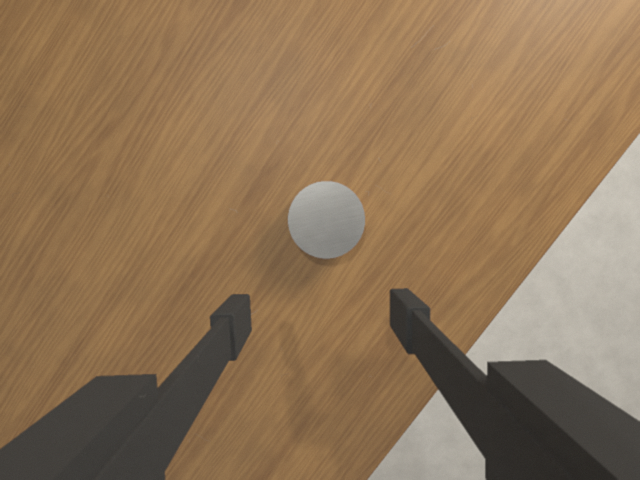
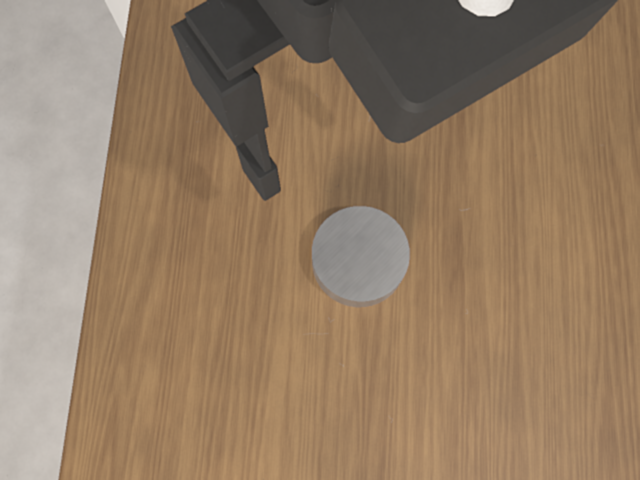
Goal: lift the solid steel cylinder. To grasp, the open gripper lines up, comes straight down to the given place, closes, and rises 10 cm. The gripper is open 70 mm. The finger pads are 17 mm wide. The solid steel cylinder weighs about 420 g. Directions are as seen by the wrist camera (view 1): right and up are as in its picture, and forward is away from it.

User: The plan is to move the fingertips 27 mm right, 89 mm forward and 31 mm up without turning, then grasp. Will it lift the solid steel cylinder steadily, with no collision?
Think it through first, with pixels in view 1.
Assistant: Open fingertips: [310, 247] and [399, 244]
Their height above the table: 8 mm
Way in: a finger hits the solid steel cylinder at [308, 237].
Answer: No.
